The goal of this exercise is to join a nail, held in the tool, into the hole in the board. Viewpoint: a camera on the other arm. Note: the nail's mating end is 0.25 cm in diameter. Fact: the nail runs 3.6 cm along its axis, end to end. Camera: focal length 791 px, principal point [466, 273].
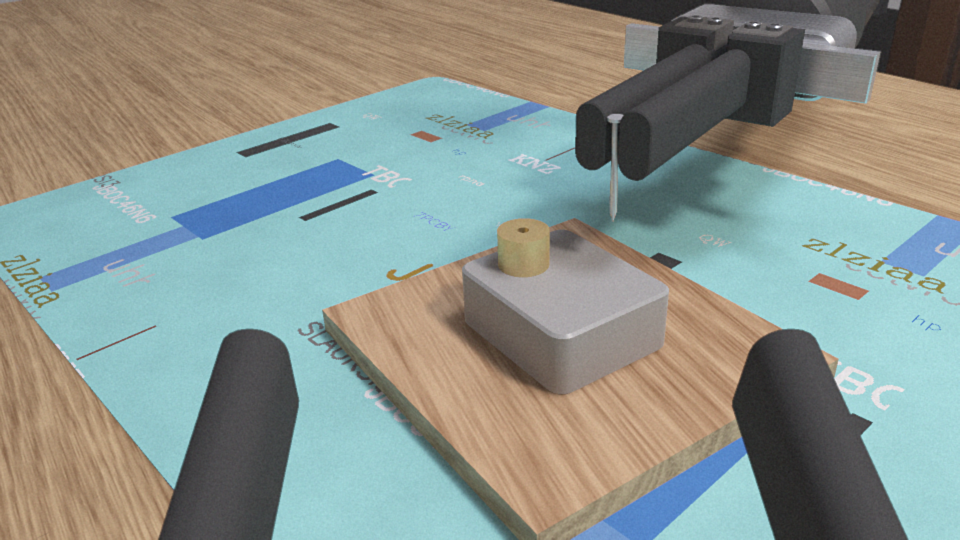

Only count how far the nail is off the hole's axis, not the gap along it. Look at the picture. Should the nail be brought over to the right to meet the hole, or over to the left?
left
